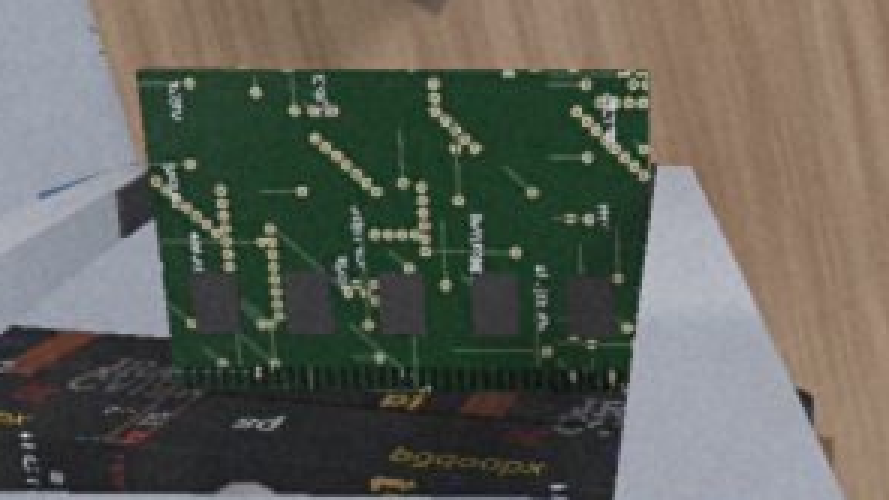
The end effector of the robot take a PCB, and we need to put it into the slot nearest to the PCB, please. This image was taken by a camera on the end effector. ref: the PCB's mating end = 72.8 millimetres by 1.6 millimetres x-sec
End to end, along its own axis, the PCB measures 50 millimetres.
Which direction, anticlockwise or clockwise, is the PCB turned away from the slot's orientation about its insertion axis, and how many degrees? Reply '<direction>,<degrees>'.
anticlockwise,9.3

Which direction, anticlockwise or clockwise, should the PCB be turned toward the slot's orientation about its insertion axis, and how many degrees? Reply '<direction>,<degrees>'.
clockwise,9.3

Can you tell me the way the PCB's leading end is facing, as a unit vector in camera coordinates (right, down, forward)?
[0.01, 0.95, 0.30]

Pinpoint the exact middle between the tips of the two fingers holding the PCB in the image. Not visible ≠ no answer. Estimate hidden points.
(409,184)

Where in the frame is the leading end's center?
(413,388)

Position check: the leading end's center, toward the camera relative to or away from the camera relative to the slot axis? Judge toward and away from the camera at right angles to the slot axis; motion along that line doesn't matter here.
Toward

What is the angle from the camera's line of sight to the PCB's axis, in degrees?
61.8

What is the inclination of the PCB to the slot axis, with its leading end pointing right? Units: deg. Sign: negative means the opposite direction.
1.4

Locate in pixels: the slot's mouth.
(420,411)

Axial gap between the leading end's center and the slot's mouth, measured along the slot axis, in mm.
5 mm

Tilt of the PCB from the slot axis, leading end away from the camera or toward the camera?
Away

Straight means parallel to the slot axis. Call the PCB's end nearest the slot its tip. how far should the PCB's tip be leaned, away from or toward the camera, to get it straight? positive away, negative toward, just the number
-5.2°

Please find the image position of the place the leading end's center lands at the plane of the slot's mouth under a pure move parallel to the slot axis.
(414,418)

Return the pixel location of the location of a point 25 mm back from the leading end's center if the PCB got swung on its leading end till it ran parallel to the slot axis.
(406,231)

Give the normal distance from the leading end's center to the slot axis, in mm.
3
